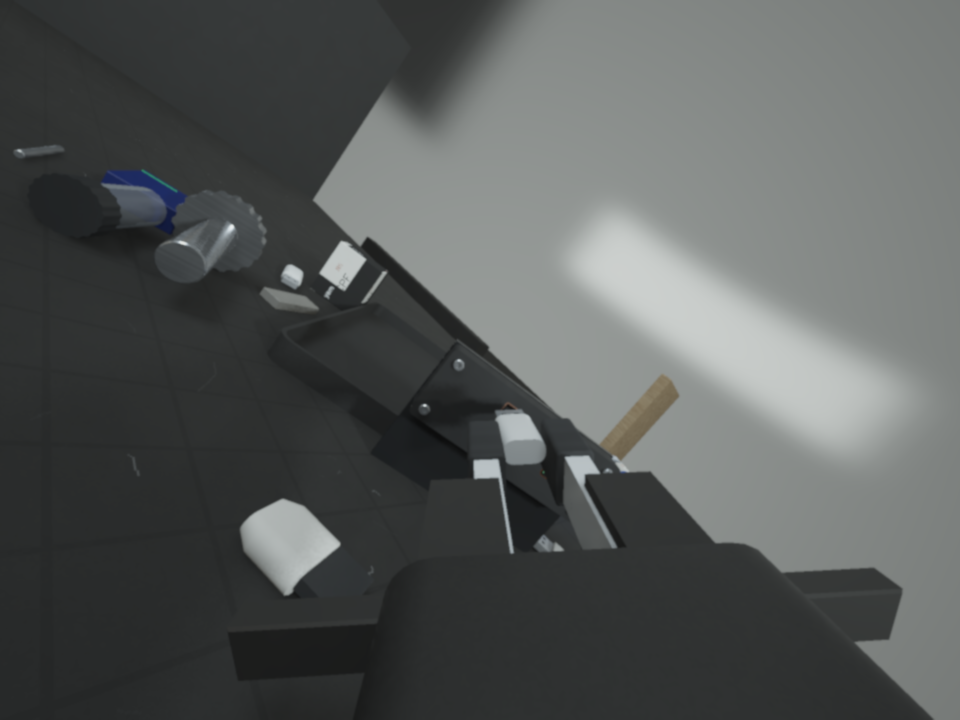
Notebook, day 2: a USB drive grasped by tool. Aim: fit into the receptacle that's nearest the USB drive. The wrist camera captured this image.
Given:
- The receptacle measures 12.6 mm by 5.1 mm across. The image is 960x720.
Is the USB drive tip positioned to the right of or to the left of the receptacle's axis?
Left

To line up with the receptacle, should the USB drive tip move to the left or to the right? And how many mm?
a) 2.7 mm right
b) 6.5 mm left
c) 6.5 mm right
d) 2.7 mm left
a

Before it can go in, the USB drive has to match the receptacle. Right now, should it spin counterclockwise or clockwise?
clockwise

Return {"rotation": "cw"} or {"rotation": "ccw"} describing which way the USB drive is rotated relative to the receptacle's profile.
{"rotation": "ccw"}

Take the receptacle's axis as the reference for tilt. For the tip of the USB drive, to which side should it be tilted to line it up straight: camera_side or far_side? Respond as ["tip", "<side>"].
["tip", "camera_side"]

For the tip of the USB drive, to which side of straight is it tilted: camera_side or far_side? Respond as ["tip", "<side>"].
["tip", "far_side"]

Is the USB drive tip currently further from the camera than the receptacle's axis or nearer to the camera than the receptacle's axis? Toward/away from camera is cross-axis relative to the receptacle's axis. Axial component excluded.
Nearer

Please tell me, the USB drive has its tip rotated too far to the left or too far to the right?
Too far to the left.

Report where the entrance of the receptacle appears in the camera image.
[514, 415]

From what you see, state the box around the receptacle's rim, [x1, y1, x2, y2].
[500, 403, 529, 426]

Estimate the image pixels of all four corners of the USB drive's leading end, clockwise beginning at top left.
[494, 410], [521, 409], [521, 419], [494, 420]

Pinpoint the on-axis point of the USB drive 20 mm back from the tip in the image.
[515, 431]

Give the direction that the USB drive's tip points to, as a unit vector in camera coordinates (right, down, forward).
[-0.09, -0.18, 0.98]

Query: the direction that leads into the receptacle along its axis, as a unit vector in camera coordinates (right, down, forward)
[-0.05, -0.23, 0.97]

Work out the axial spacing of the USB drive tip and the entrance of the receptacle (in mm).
6.8 mm

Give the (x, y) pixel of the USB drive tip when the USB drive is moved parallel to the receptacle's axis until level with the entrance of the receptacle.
[506, 409]
